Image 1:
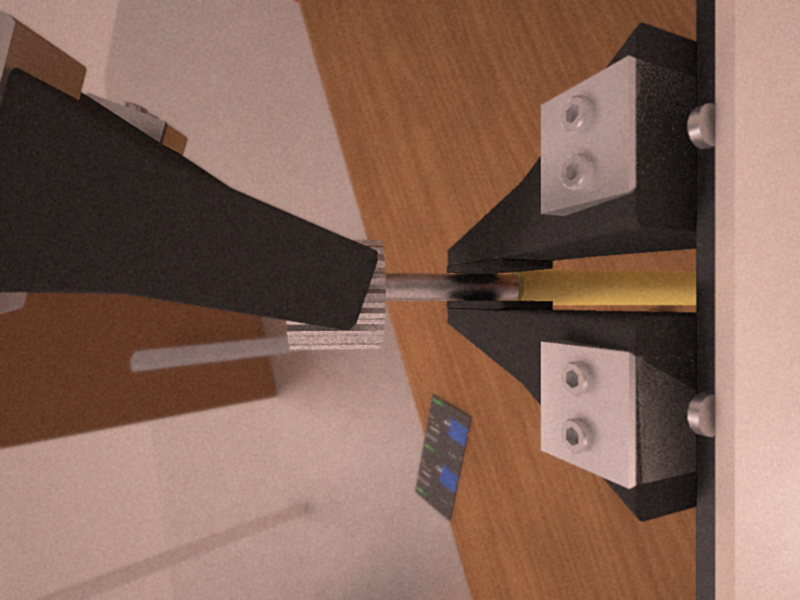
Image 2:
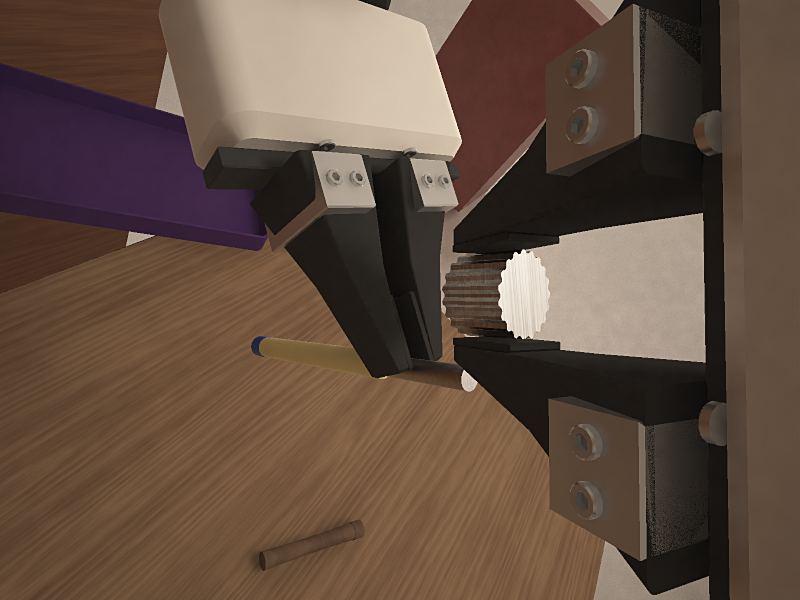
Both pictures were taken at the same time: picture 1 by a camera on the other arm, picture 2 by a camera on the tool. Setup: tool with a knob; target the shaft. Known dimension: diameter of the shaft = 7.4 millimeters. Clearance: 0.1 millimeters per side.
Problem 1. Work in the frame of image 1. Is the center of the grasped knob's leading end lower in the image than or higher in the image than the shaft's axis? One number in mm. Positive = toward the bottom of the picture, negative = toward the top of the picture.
1.8
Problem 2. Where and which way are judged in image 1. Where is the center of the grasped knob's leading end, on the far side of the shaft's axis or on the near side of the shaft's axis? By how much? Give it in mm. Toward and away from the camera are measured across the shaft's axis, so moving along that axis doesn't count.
Near side, 23.9 mm
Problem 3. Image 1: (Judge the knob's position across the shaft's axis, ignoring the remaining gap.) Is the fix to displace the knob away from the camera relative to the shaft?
Yes
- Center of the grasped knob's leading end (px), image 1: [379, 294]
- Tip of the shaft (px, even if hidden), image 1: [373, 286]
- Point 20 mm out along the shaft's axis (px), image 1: [295, 286]
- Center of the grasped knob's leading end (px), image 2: [470, 294]
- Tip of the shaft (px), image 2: [469, 378]
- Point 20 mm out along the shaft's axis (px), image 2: [530, 388]
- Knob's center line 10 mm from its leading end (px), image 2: [499, 295]
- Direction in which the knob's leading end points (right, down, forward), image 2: [-0.66, -0.01, 0.75]
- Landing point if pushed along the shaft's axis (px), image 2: [466, 295]
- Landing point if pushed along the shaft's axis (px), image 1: [385, 294]
